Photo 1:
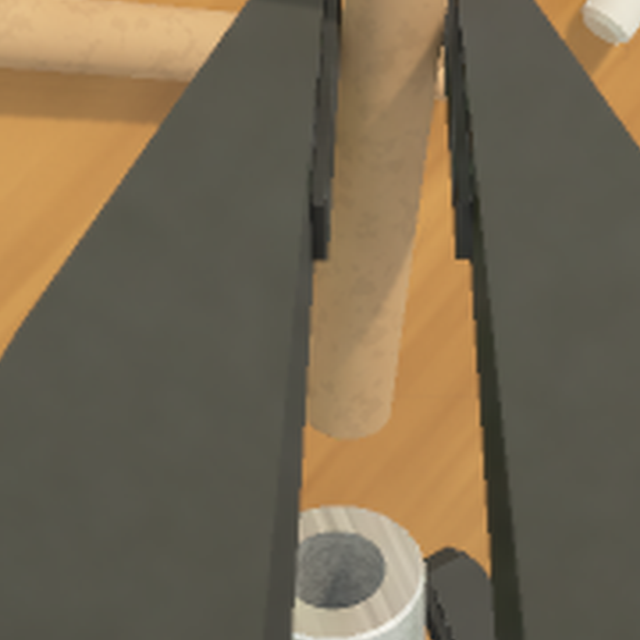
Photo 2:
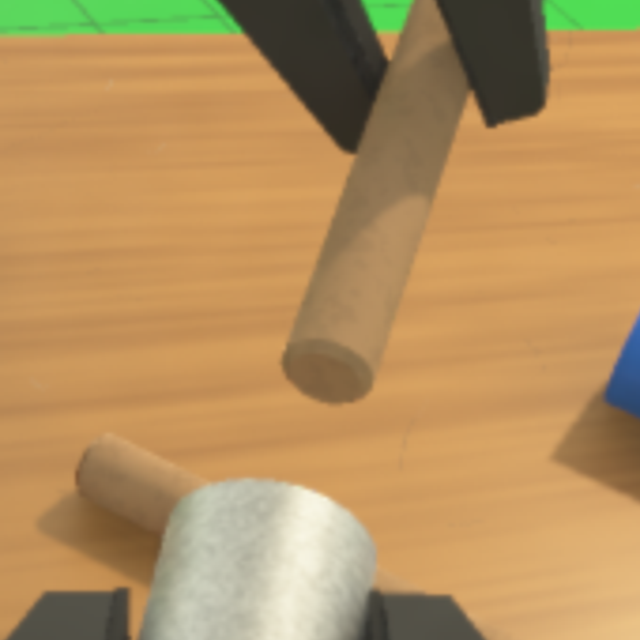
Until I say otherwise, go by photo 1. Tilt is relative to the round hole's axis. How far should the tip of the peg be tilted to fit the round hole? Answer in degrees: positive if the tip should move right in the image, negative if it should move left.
+6°
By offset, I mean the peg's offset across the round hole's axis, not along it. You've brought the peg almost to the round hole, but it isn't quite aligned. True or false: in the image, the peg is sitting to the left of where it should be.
False
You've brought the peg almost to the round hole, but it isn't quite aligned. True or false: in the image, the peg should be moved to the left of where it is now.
True
